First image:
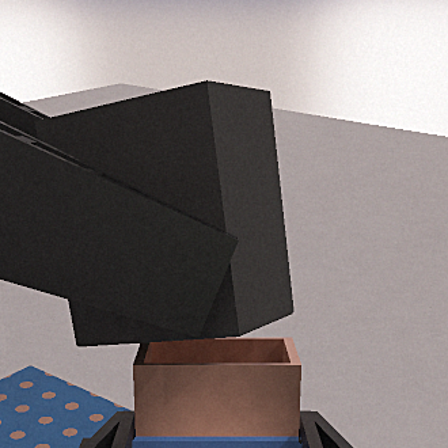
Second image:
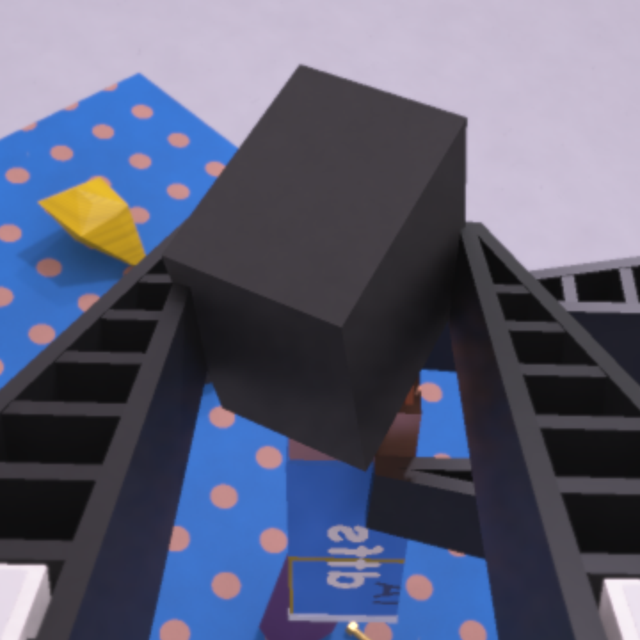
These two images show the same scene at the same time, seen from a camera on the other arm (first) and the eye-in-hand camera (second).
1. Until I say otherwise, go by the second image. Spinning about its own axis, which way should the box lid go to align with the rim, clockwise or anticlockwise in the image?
It should go anticlockwise.
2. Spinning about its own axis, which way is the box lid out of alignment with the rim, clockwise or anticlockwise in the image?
It's out clockwise.
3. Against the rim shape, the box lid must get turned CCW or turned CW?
CCW
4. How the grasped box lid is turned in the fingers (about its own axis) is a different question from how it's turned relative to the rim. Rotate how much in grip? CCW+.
+26.5°
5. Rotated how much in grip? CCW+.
-26.5°
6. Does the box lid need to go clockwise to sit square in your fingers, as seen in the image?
No
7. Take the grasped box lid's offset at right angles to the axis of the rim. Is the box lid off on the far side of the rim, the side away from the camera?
No
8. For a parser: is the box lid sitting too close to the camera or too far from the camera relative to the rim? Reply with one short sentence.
It is too close to the camera.
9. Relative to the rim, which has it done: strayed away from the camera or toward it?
toward
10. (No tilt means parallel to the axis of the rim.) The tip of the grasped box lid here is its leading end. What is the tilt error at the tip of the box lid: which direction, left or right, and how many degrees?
Right, 6.1°
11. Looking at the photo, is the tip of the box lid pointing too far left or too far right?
It's pointing too far right.
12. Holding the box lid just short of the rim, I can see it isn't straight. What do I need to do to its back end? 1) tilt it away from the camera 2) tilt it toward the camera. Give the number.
1
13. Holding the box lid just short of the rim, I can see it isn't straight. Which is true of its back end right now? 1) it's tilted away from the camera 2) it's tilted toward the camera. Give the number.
2
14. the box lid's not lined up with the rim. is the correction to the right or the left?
to the right
